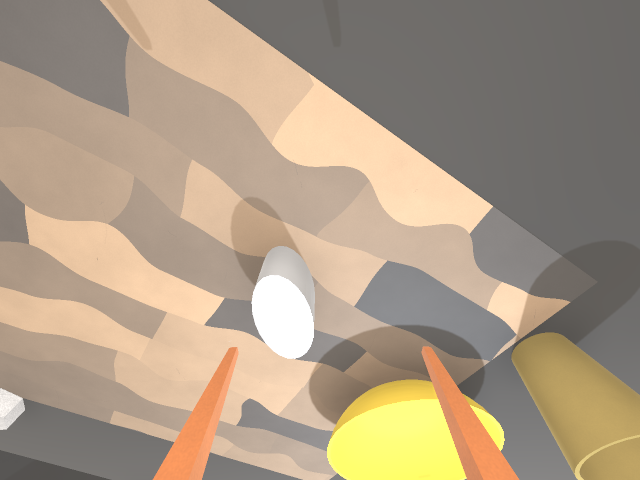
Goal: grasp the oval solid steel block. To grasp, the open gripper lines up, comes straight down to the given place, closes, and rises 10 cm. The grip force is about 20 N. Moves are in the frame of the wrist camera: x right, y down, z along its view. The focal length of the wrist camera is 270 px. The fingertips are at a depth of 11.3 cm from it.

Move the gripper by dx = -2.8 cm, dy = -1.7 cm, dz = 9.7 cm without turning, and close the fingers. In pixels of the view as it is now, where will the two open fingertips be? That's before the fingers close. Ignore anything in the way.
[239, 278] and [339, 277]

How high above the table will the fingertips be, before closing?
0.6 cm

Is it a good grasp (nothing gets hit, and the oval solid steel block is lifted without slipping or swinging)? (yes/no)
yes

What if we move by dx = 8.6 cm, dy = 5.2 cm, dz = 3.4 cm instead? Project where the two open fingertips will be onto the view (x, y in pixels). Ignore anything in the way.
[414, 419] and [555, 419]

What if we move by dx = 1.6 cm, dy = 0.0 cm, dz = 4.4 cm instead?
[289, 319] and [422, 318]

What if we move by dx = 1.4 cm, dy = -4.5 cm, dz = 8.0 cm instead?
[291, 241] and [399, 240]

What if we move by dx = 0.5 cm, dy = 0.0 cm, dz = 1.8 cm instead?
[259, 334] and [418, 333]
